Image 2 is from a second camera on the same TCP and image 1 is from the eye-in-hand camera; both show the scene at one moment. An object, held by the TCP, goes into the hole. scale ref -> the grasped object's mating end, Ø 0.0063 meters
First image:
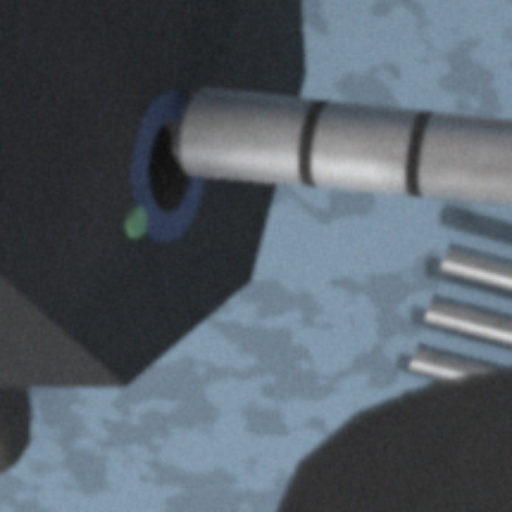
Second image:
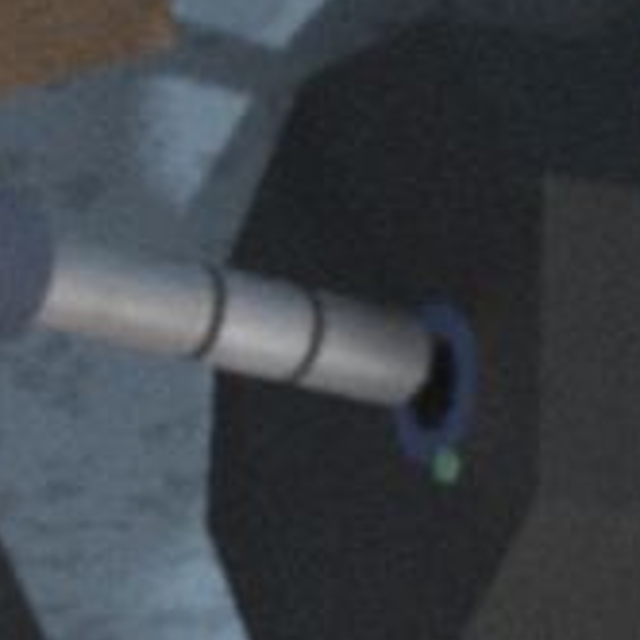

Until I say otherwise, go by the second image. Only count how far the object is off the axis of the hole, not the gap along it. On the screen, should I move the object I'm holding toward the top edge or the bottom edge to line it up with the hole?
bottom

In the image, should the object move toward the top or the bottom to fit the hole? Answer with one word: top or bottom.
bottom

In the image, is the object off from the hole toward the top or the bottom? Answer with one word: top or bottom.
top

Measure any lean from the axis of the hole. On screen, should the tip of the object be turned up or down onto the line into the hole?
up

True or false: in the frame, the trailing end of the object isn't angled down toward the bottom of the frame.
True

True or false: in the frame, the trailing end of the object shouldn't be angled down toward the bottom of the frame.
False

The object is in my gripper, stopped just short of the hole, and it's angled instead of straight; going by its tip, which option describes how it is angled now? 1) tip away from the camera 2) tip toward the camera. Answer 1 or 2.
1

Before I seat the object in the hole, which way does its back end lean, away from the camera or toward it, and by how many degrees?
Toward the camera, by 6 degrees.

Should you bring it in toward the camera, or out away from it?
In toward the camera

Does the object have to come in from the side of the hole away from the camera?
Yes

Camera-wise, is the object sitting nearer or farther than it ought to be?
farther
